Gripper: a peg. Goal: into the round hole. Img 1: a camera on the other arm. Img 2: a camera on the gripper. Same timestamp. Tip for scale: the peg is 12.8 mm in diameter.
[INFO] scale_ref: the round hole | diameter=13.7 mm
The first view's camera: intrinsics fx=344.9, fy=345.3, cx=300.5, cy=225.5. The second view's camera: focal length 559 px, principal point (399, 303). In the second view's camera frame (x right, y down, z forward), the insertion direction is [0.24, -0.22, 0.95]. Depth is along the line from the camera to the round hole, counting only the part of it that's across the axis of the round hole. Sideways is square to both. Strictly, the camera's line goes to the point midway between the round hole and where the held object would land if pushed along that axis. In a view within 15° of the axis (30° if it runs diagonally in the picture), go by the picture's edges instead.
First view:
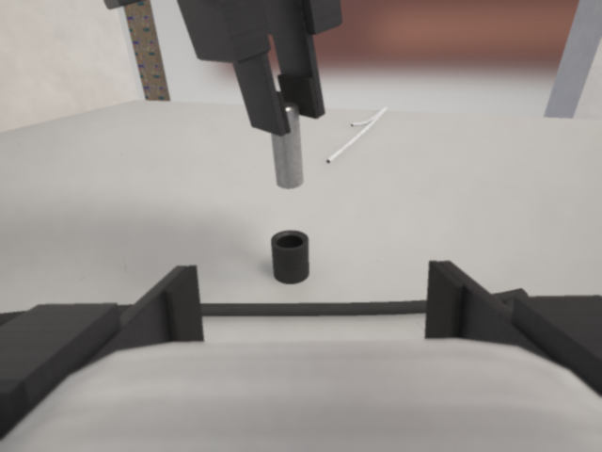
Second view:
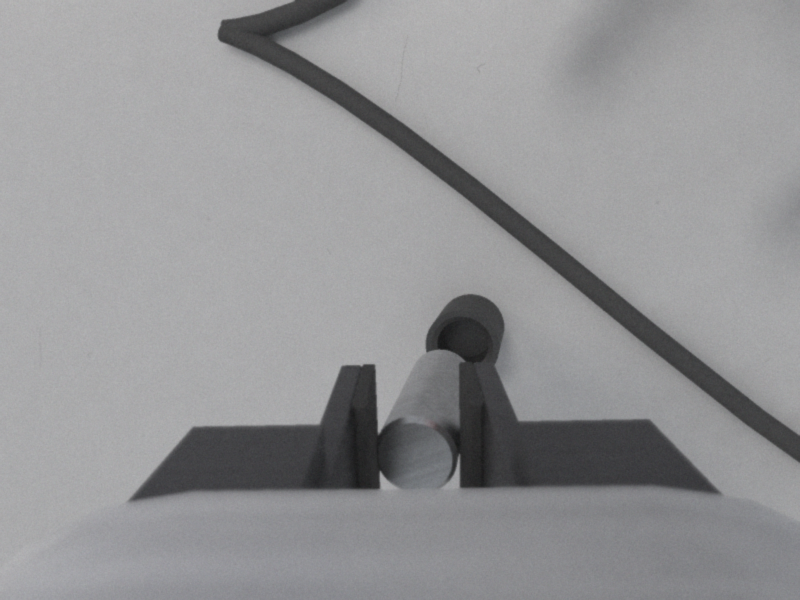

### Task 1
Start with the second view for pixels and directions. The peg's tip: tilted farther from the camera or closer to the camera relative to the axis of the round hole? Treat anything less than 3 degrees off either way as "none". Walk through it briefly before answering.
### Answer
If it were straight, the peg would be seen about 22° from end-on
It's seen about 21° from end-on
Its tail end leans 22 - 21 = 1° closer to the camera, so its tip points farther from the camera
=> none
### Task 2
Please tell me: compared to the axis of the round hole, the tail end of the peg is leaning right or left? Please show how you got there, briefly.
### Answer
Tip at (441, 377)
30 mm back along its center line: (420, 441)
If it were straight, that would be at (410, 441)
The difference has a component of 8.9 px right
At about 6.31 px/mm, that's 8.9 / 6.31 = 1.4 mm
Its tail end leans asin(1.4 / 30) = 3° that way, so its tip points left
=> Right
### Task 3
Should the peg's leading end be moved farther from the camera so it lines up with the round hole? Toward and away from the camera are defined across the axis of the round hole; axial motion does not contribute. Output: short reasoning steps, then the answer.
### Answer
The second view: tip at (441, 377), round hole at (461, 346)
The first view: tip at (290, 183), round hole at (289, 239)
Let g be the gap along the axis, d the offset away from the second view's camera, and s the offset to the right in the second view
s ≈ -1.1 mm
In the second view it looks 7.7 mm out along the axis: 0.32 g + 0.95 d + 0.01 s = 7.7
In the first view it looks 26.0 mm out along the axis: 0.85 g + 0.52 d - 0.1 s = 26.0
Solving: g = 32.1 mm, d = -2.7 mm
=> Yes
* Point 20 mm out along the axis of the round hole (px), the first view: (287, 204)
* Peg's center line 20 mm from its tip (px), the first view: (286, 141)
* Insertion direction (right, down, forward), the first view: [0.03, 0.87, 0.49]
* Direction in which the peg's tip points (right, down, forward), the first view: [0.07, 0.85, 0.53]
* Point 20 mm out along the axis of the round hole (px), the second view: (450, 371)
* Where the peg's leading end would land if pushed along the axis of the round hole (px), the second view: (462, 336)
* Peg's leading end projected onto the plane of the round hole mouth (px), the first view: (292, 241)
